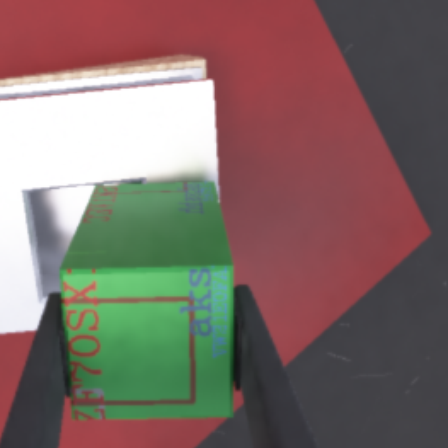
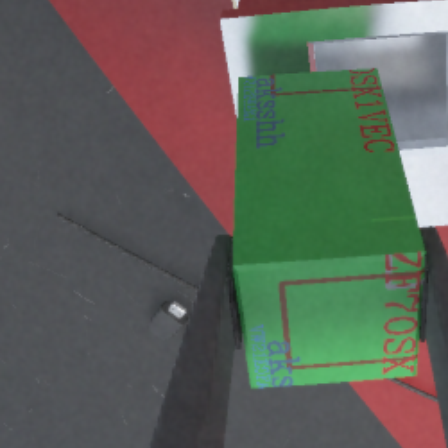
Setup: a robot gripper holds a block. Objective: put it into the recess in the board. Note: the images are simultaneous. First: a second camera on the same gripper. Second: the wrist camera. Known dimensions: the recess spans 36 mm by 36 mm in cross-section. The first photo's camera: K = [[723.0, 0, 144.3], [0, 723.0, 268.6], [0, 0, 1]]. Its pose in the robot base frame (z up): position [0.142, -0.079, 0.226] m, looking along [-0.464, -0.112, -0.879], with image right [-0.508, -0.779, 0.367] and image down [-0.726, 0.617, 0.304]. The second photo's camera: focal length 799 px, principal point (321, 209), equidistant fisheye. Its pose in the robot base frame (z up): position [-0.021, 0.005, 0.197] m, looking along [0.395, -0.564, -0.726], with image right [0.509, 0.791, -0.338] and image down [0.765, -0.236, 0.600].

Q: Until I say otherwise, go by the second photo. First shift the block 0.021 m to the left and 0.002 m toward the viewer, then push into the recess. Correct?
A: No. That move goes the wrong way. Tilt the block's rear end 2.6 deg to the left, pivoting on its tip. Roll it 3.2 deg anticlockwise, as seen from its rear end. Move the block 0.021 m to the right and 0.002 m toward the viewer. Then slide it straight in.
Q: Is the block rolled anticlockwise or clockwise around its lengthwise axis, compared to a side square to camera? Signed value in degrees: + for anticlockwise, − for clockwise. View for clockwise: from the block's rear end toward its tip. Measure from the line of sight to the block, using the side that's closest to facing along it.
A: -2.8
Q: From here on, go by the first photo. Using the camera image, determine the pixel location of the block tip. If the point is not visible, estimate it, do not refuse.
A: (156, 239)
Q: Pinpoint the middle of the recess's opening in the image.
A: (91, 242)
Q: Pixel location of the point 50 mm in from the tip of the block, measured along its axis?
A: (151, 305)
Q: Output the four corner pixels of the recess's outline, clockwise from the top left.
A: (25, 193), (142, 181), (152, 289), (42, 299)
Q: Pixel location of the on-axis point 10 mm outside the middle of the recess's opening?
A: (89, 253)
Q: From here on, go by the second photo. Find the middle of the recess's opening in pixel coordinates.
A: (385, 99)
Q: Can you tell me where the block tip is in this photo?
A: (310, 129)
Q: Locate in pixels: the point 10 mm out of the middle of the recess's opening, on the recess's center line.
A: (388, 118)
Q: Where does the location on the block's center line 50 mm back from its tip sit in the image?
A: (324, 252)
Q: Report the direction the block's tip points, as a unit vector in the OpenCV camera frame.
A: [-0.07, -0.62, 0.78]
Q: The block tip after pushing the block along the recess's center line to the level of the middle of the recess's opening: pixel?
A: (310, 112)
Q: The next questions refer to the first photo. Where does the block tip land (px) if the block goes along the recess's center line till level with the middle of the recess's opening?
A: (155, 230)
